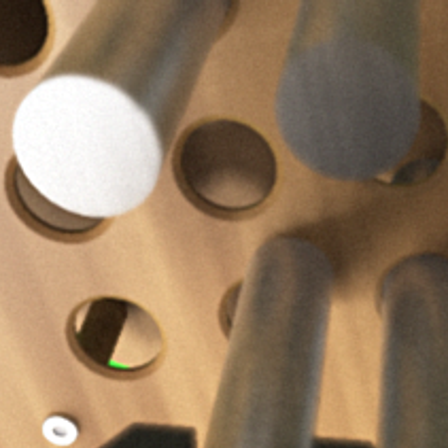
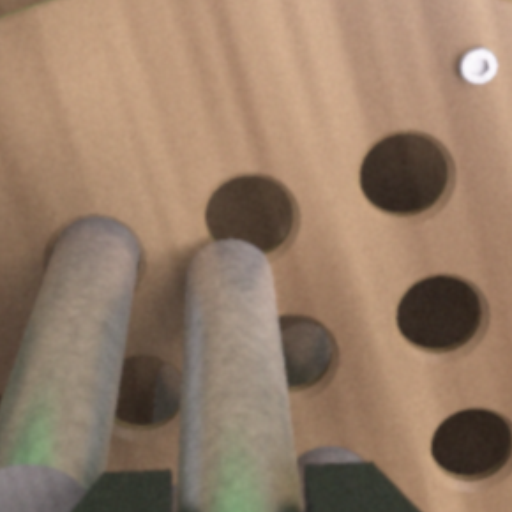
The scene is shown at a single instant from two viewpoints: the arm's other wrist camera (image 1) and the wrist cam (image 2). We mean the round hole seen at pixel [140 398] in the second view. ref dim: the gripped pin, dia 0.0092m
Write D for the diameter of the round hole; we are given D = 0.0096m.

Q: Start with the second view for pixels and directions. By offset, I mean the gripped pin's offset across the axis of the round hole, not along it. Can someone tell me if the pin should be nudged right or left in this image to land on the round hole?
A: It should be nudged left.
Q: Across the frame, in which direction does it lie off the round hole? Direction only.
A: right
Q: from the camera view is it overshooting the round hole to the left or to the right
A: to the right
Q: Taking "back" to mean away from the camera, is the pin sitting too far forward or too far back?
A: too far forward
